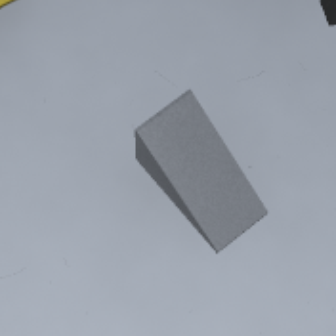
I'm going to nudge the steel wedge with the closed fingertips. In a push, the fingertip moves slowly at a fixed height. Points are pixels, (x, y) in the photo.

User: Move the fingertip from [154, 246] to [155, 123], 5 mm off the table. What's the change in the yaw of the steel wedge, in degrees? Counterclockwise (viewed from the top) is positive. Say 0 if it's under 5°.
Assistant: -35
